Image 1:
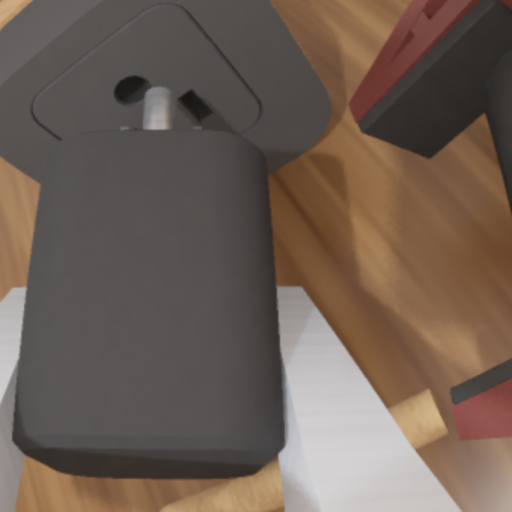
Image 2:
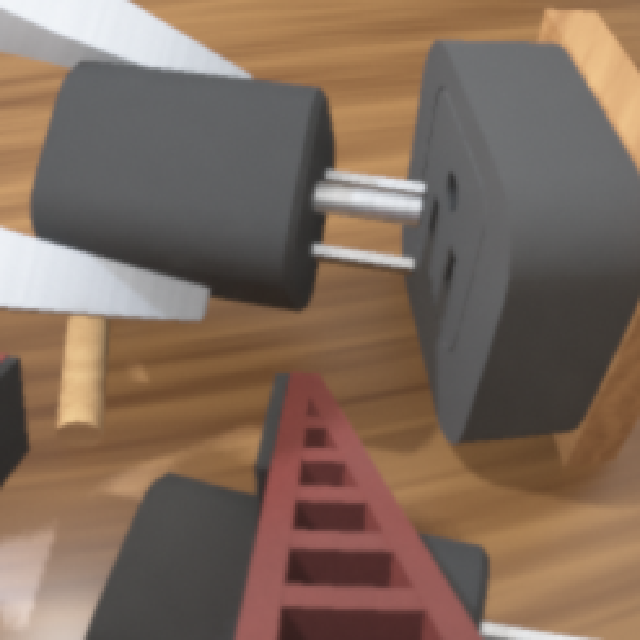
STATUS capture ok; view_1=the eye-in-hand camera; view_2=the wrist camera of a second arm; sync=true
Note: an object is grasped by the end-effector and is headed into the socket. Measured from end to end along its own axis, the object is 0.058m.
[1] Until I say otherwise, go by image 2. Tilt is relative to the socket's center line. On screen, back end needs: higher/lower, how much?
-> Lower, 10°

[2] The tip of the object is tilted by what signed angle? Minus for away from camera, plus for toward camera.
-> +13°

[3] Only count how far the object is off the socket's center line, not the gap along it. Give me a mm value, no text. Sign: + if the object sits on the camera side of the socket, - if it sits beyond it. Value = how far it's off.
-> 1.7

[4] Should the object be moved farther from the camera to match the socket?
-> Yes
